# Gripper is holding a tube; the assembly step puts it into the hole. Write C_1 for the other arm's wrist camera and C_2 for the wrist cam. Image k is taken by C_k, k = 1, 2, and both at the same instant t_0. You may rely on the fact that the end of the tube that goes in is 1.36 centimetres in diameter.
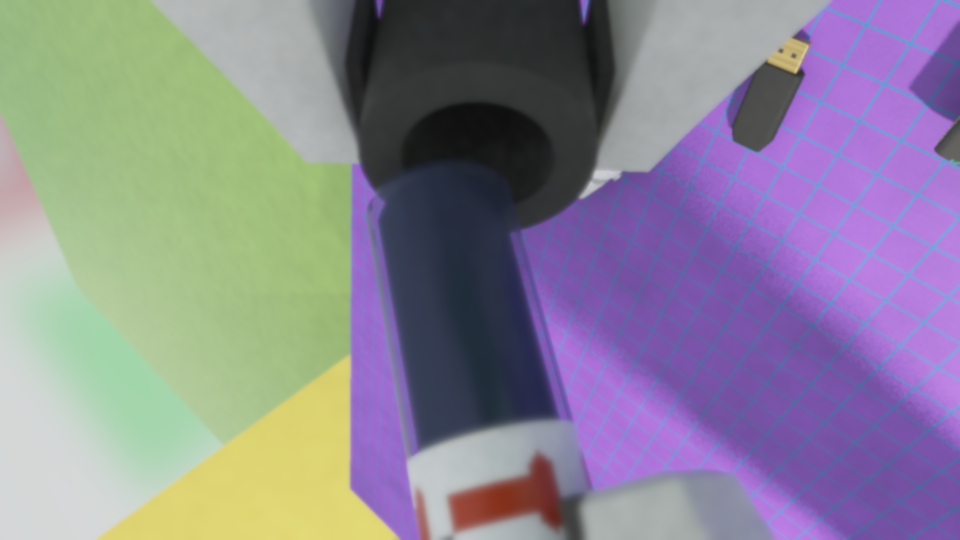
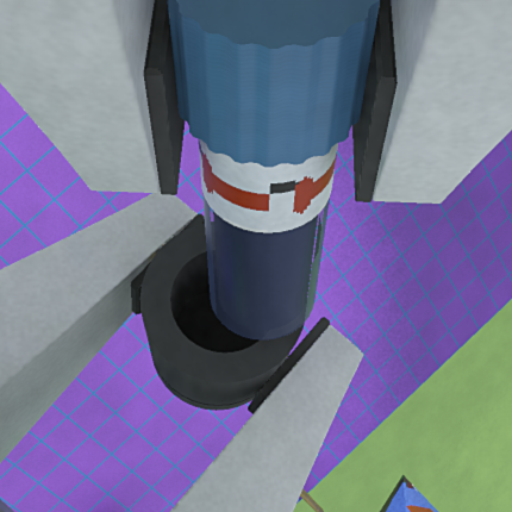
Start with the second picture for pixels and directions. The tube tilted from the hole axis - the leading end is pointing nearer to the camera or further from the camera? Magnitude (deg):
15° nearer
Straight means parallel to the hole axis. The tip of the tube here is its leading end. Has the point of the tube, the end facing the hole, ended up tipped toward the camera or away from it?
Toward the camera
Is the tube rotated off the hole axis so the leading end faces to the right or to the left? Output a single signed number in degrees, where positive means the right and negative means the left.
8
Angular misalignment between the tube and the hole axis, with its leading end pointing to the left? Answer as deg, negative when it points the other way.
-8
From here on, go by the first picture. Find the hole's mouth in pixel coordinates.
(477,161)
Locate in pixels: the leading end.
(436,197)
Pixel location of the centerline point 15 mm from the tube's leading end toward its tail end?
(469,346)
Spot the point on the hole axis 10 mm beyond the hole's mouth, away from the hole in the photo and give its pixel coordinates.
(475,247)
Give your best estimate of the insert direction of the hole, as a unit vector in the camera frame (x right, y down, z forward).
[0.02, -0.82, 0.58]
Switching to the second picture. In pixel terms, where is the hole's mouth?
(224,299)
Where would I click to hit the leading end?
(262,297)
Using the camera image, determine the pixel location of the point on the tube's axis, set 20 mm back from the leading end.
(266,200)
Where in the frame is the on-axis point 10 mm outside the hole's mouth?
(228,278)
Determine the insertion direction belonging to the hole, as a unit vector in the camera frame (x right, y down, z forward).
[-0.10, 0.23, 0.97]
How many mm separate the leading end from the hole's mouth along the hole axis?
1.9 mm
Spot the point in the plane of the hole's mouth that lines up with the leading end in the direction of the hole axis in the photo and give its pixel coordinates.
(261,301)
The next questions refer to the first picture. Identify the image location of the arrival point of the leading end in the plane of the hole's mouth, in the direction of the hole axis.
(437,182)
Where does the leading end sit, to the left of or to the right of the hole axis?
Left
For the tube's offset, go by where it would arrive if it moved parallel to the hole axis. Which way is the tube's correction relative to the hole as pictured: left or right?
Right
